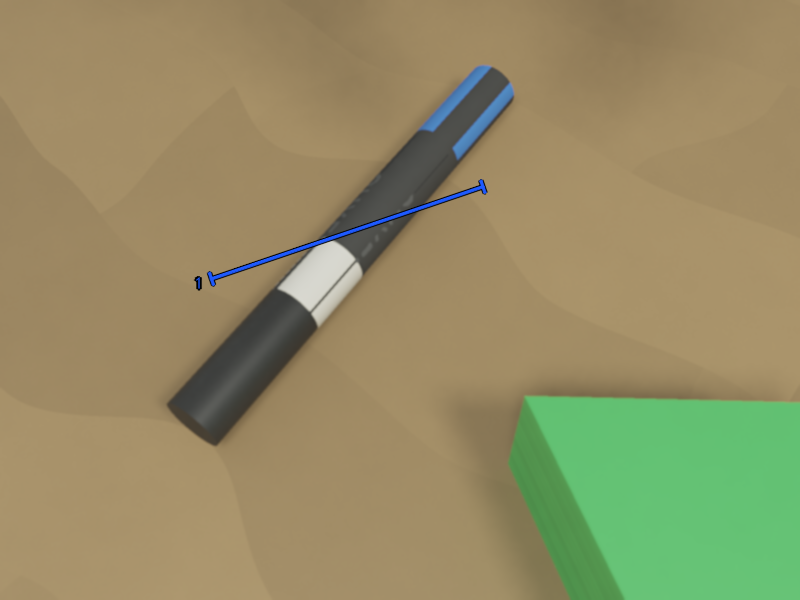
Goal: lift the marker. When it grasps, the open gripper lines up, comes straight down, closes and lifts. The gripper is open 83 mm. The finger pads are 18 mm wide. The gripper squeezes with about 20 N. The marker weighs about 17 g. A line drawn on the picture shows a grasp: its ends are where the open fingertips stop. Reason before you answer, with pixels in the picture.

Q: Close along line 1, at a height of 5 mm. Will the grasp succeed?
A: Open fingertips: [211, 278] and [482, 186]
Way in: clear.
The fingers overlap it by 11 mm from their tips.
Width at the pads: 30 mm
Once gripped, the pads press on it head-on.
Weight: about 17 g
Center of mass: [359, 235], 8 mm horizontally from the middle of where it's gripped
The pads can hold that.
Answer: Yes.
